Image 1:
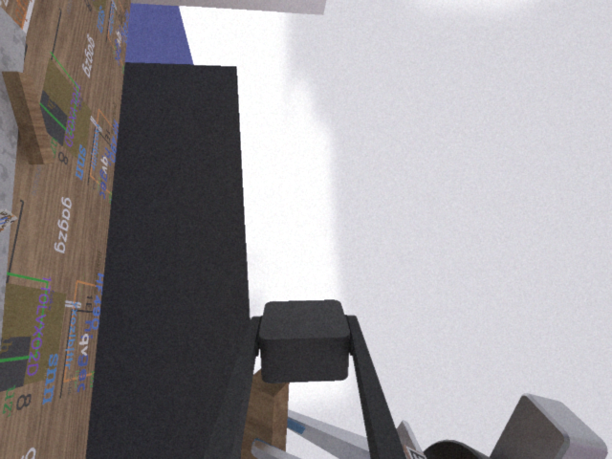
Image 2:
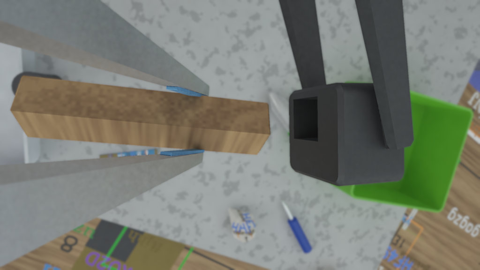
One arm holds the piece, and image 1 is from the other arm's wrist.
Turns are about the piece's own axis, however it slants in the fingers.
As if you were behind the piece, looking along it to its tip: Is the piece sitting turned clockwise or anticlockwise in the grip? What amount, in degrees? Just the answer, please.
Anticlockwise, 30°
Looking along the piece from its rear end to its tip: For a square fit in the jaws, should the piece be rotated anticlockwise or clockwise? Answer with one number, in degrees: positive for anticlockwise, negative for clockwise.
-30
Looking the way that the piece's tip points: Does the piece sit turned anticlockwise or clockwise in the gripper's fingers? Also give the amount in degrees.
Anticlockwise, 30°
